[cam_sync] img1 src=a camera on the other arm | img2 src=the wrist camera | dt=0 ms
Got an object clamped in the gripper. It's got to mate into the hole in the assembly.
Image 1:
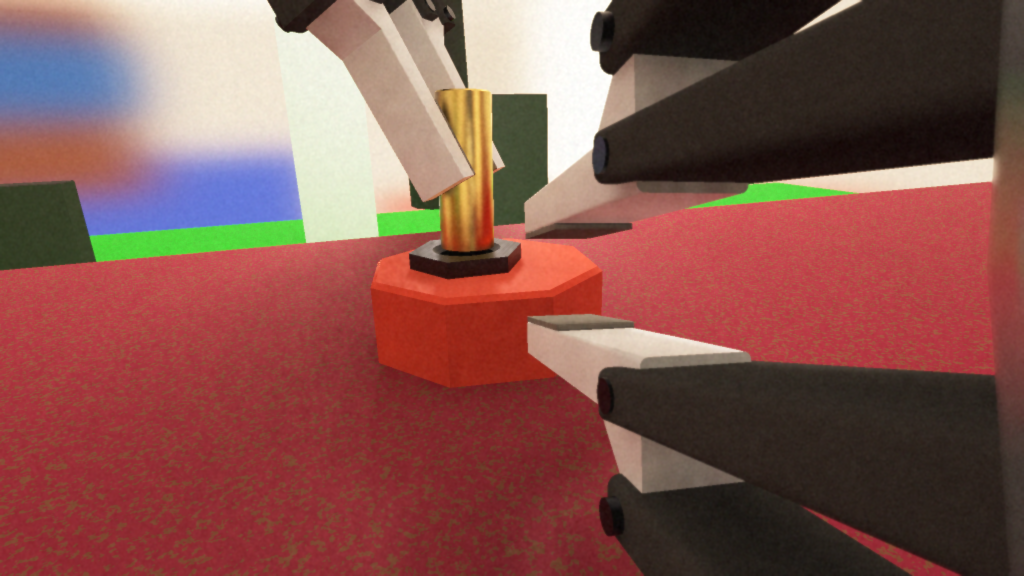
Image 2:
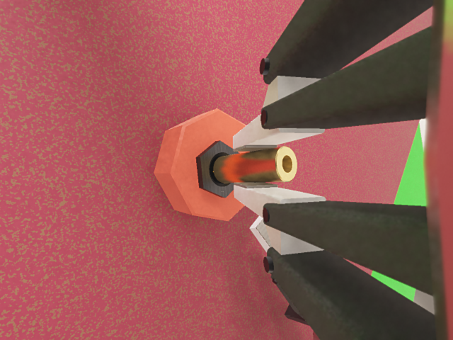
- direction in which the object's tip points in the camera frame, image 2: [-0.64, 0.05, 0.76]
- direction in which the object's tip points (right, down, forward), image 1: [0.01, 0.97, 0.26]
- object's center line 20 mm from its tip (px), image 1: (465, 181)
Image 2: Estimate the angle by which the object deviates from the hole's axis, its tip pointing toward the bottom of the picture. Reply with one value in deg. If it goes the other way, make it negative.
+3
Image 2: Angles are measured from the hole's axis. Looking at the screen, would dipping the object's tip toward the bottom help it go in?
No
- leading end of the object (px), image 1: (467, 246)
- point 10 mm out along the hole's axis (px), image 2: (233, 169)
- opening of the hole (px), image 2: (223, 169)
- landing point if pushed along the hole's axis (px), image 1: (467, 247)
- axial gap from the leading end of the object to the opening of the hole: 0.5 mm
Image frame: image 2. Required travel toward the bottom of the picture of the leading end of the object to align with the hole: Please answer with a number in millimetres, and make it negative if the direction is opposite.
0.0
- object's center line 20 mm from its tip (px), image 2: (247, 167)
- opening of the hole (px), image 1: (466, 247)
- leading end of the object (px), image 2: (224, 169)
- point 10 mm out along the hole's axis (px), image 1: (464, 216)
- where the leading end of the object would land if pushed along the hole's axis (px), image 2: (223, 169)
